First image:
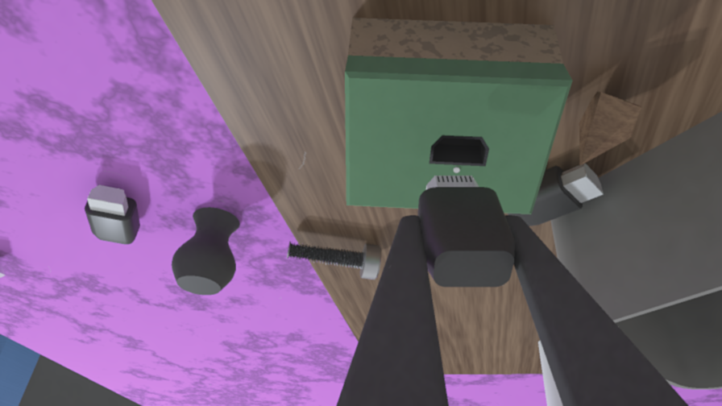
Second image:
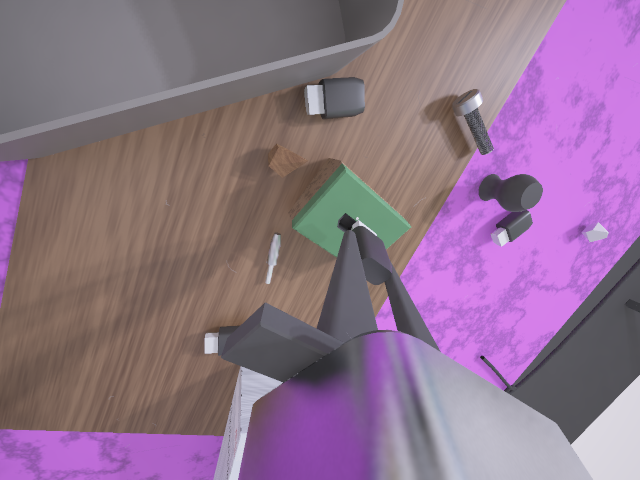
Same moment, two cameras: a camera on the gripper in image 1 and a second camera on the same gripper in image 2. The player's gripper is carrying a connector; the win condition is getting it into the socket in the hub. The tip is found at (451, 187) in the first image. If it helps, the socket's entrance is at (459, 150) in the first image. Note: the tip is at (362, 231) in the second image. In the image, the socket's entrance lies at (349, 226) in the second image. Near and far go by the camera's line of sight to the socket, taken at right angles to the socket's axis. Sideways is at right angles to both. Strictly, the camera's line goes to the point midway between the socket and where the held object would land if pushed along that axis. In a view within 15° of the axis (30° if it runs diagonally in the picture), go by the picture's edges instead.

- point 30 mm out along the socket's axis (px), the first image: (468, 213)
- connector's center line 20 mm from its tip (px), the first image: (462, 226)
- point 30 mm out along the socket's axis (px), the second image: (360, 252)
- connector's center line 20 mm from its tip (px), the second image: (367, 250)
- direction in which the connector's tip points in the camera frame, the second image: [0.00, -0.58, 0.82]
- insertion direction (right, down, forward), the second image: [-0.11, -0.54, 0.83]
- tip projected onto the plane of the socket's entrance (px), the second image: (358, 222)
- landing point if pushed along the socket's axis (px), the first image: (449, 164)
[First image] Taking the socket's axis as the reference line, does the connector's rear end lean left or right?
right
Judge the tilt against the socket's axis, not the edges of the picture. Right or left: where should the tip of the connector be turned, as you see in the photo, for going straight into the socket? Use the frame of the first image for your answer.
right
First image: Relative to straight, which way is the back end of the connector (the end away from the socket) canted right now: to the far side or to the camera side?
Camera side
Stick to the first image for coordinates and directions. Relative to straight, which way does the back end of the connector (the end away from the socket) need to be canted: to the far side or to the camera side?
Far side
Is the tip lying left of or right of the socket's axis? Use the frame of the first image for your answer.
left
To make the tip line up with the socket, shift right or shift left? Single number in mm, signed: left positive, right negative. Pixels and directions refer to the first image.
-3.8
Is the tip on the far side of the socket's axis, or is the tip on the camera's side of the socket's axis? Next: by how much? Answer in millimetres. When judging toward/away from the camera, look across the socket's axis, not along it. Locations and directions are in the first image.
4.9 mm to the far side
